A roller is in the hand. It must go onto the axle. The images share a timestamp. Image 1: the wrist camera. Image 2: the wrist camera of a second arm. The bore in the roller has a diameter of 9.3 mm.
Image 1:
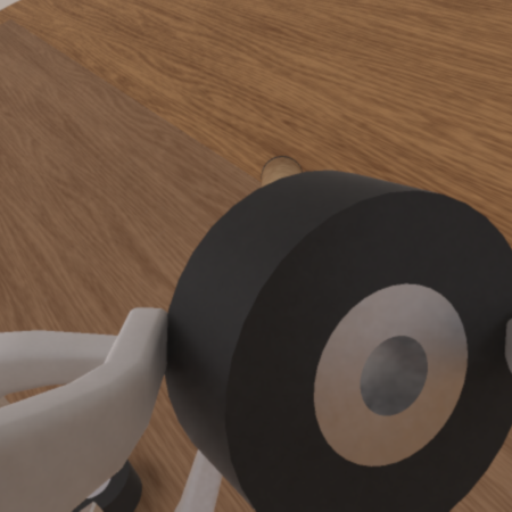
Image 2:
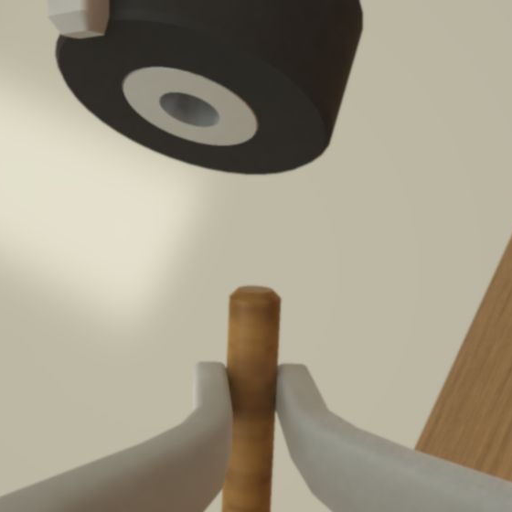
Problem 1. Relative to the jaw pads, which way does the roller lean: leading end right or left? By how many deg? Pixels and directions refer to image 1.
left, 28°
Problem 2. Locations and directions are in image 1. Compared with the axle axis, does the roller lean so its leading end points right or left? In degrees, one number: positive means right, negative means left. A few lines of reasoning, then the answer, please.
Leading end at (310, 327)
10 mm back along its center line: (354, 352)
If it were straight, that would be at (315, 357)
The difference has a component of 39.7 px right
At about 8.44 px/mm, that's 39.7 / 8.44 = 4.7 mm
Its back end leans asin(4.7 / 10) = 28° that way, so its leading end points left
=> -28
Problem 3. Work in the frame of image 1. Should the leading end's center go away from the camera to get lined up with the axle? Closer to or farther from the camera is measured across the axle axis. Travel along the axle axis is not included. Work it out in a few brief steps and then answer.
Image 1: leading end at (310, 327), axle at (301, 348)
Image 2: leading end at (189, 110), axle at (255, 289)
Let g be the gap along the axis, d the offset away from image 1's camera, and s the offset to the right in image 1
s ≈ 1.7 mm
In image 1 it looks -2.5 mm out along the axis: 0.37 g + 0.93 d - 0.02 s = -2.5
In image 2 it looks 25.7 mm out along the axis: 0.98 g - 0.08 d + 0.18 s = 25.7
Solving: g = 24.9 mm, d = -12.6 mm
=> yes
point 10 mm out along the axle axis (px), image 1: (304, 372)
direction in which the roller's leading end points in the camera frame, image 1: [-0.46, -0.15, 0.88]
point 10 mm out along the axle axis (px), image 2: (258, 218)
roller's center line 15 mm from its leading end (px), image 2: (219, 23)
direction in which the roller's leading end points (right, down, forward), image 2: [-0.31, 0.93, -0.22]
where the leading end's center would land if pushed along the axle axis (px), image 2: (185, 277)
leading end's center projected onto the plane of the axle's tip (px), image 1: (302, 273)
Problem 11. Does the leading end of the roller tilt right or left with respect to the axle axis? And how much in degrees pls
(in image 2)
left, 15°
